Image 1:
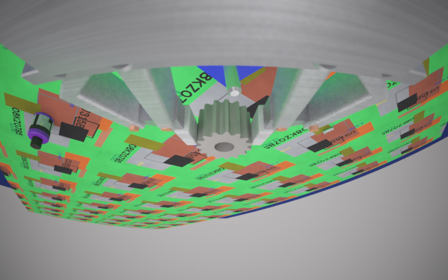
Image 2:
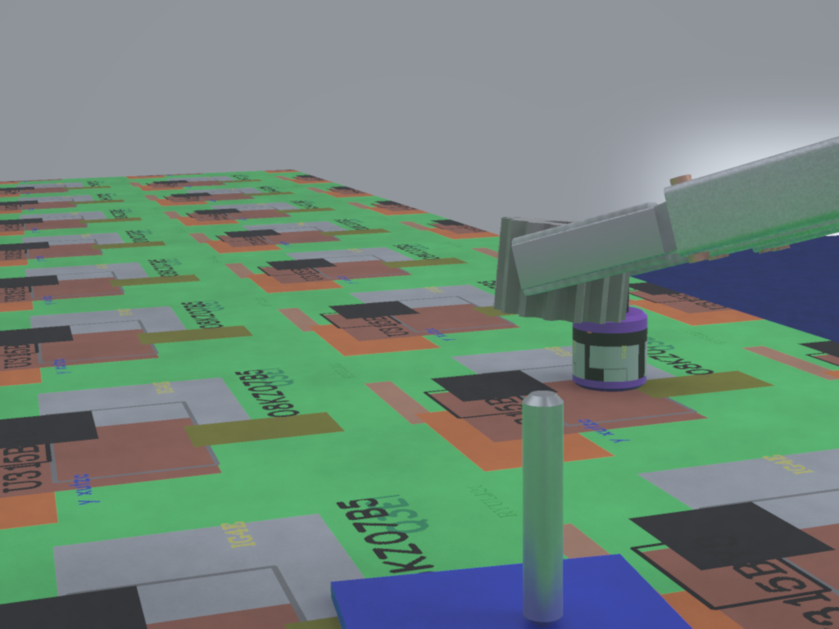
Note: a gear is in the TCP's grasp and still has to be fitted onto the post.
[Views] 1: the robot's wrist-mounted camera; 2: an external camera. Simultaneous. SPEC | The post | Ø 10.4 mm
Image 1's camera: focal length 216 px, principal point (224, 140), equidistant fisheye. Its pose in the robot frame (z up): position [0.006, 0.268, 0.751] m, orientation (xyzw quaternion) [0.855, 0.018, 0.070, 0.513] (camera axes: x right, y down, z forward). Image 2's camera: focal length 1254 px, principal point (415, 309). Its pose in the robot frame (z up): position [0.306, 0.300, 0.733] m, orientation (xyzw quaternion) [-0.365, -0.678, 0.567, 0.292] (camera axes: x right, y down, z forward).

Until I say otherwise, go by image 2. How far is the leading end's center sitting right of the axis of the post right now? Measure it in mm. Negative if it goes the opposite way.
+4
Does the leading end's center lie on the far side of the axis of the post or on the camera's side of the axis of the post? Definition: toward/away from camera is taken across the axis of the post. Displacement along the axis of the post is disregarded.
Far side
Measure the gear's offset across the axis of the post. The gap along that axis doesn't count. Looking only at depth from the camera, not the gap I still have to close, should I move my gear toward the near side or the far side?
Toward the near side.
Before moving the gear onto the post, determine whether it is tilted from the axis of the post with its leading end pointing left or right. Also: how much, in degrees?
5.1° left
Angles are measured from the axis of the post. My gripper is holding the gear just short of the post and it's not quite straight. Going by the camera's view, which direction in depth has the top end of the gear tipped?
Away from the camera
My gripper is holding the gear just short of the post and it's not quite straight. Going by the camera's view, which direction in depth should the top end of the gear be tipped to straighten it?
Toward the camera
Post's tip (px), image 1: (234, 93)
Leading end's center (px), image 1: (224, 116)
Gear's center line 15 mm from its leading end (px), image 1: (224, 135)
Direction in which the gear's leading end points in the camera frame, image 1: [0.00, -0.86, 0.51]
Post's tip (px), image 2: (543, 393)
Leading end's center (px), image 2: (558, 313)
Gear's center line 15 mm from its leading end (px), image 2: (564, 255)
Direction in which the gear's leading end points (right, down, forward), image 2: [-0.08, 0.99, 0.12]
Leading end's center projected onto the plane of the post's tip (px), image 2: (558, 385)
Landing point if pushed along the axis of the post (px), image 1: (221, 94)
